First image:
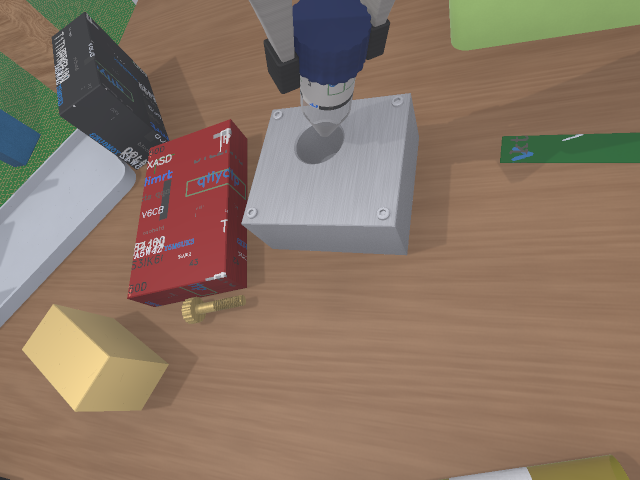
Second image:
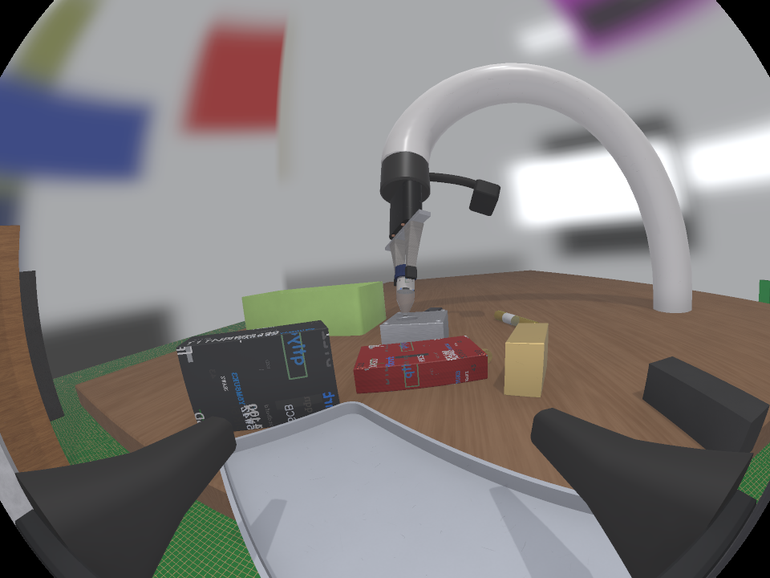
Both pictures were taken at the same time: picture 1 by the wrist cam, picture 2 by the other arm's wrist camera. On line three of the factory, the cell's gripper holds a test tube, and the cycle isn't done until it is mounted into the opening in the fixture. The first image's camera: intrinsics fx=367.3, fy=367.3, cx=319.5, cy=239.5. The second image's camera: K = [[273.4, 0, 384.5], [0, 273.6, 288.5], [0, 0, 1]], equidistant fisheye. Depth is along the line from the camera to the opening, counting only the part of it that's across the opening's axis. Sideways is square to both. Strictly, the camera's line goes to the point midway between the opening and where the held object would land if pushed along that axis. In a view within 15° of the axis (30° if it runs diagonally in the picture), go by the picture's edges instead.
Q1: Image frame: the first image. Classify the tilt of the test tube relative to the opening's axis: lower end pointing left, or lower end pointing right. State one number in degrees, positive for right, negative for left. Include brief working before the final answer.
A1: Lower end at (324, 132)
50 mm back along its center line: (328, 50)
If it were straight, that would be at (280, 48)
The difference has a component of 41.2 px right
At about 2.74 px/mm, that's 41.2 / 2.74 = 15.0 mm
Its top leans asin(15.0 / 50) = 17° that way, so its lower end points left
Final answer: -17
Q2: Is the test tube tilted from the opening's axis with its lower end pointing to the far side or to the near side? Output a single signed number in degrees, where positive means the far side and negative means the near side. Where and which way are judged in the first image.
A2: 13
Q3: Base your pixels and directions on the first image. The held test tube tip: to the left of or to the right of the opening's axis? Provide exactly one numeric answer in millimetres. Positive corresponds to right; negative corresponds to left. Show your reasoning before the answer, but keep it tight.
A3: Lower end at (324, 132), opening at (318, 141)
Gap along the axis ≈ 2.7 mm
Pushed straight in, it lands at (326, 135)
Its miss has a component of 9.5 px right
Scale that way ≈ 2.01 px/mm
Offset = 9.5 / 2.01 = 4.7 mm
Final answer: 4.7
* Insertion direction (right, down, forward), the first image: [0.35, 0.38, 0.86]
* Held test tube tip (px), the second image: (405, 315)
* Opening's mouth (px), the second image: (407, 318)
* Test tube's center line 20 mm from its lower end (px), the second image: (405, 300)
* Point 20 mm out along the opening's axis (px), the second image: (405, 302)
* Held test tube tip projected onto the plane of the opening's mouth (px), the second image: (405, 318)
